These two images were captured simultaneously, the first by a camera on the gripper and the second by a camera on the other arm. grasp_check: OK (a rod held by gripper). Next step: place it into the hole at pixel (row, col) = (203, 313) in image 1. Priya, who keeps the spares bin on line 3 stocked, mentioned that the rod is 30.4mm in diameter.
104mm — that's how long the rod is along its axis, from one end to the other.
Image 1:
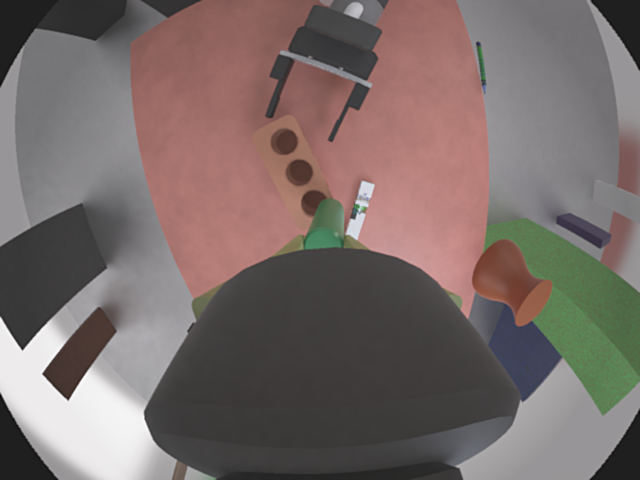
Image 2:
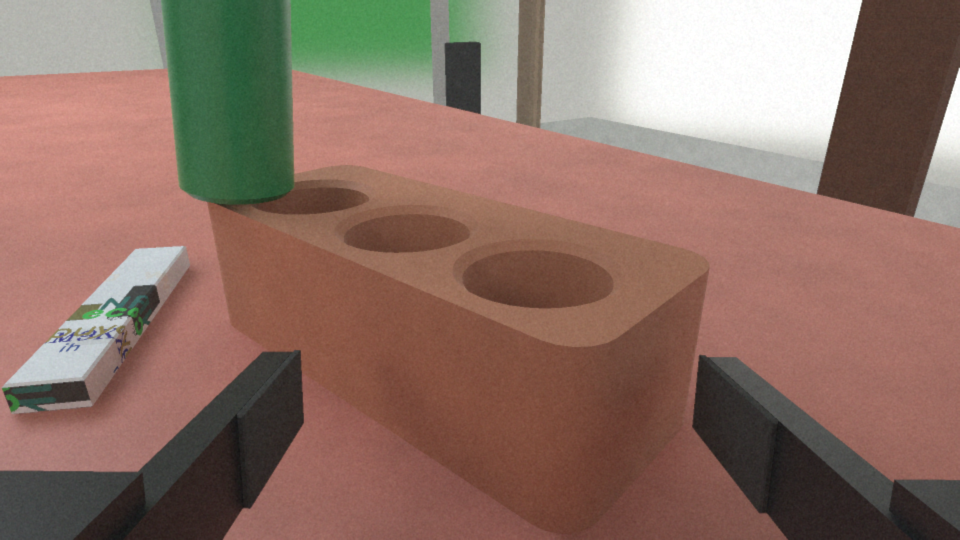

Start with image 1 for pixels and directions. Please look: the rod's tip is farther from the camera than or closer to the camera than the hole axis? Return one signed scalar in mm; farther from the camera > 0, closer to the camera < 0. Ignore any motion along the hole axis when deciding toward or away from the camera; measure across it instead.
+8.6
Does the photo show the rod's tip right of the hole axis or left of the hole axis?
right
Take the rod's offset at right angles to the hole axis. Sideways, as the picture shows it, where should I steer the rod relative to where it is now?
Further left
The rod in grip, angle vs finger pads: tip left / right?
right
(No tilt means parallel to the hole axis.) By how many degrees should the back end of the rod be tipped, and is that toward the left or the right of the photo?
6°, toward the right.
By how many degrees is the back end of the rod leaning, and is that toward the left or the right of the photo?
6°, toward the left.
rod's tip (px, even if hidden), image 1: (330, 210)
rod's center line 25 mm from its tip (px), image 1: (329, 216)
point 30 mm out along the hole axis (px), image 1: (313, 210)
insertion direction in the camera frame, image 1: [-0.02, -0.40, 0.92]
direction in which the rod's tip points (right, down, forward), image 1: [0.08, -0.38, 0.92]
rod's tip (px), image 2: (238, 191)
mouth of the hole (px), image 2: (314, 195)
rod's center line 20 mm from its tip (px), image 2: (234, 119)
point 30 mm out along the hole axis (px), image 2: (301, 86)
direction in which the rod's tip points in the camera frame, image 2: [-0.10, 0.92, 0.38]
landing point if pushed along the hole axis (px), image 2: (239, 196)
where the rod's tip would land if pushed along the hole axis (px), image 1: (330, 210)
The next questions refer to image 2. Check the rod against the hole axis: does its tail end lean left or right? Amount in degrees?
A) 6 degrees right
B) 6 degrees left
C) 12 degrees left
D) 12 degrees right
A
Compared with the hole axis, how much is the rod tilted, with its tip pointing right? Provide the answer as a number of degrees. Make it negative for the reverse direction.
-6
